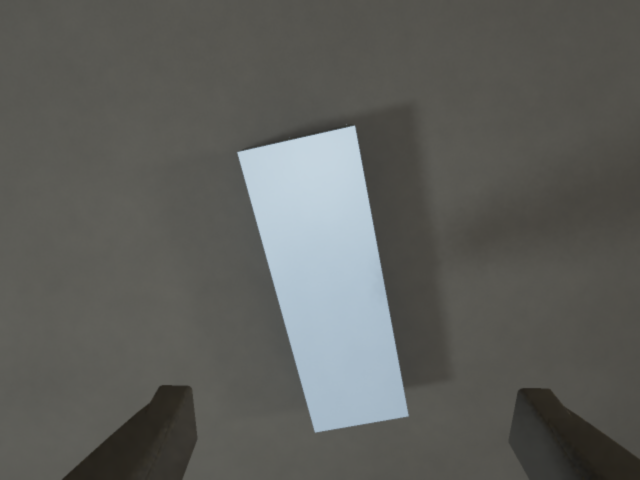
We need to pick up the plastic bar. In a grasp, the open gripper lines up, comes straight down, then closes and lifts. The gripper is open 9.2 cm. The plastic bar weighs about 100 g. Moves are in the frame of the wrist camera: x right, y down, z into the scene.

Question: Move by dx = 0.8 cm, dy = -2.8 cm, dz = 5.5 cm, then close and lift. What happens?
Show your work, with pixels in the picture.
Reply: Open fingertips: (254, 292) and (470, 294)
Their height above the table: 1.5 cm
Way in: clear.
The fingers overlap it by 0.4 cm from their tips.
Width at the pads: 4.6 cm
Once gripped, the pads press on it about 5° from head-on.
Weight: about 100 g
Center of mass: (331, 288), 0.1 cm horizontally from the middle of where it's gripped
The pads can hold that.
Answer: It's held firmly, and lifts cleanly.
